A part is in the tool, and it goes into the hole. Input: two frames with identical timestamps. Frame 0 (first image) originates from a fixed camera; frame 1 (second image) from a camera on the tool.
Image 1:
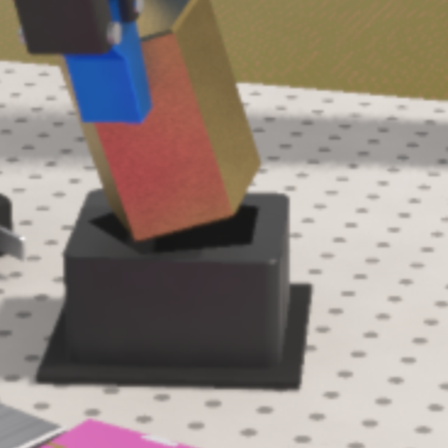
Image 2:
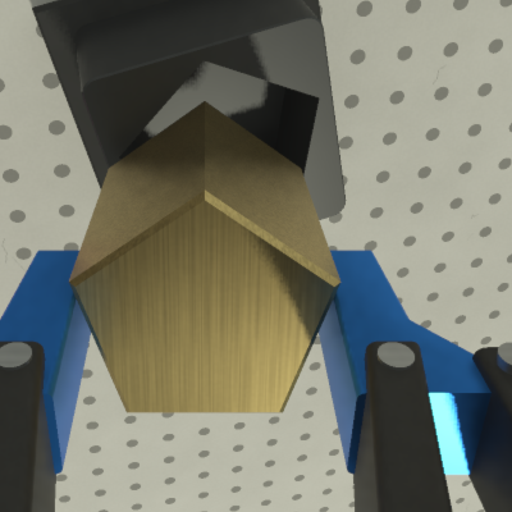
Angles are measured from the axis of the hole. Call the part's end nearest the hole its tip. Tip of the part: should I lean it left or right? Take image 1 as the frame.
Left.
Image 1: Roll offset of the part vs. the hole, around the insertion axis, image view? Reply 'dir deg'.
cw 13.8
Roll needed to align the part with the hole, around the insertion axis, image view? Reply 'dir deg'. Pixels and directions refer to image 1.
ccw 13.8
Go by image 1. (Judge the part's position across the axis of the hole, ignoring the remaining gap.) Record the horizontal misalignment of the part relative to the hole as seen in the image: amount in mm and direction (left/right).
1.6 mm right
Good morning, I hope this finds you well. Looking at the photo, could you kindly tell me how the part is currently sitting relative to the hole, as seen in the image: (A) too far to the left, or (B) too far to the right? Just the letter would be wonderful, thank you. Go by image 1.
B
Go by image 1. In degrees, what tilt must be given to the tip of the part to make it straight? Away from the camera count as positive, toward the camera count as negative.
-6.5°
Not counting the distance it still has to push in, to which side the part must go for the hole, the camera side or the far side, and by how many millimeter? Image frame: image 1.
To the far side, 7.4 mm.
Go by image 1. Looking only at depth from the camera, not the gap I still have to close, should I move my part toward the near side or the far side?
Toward the far side.
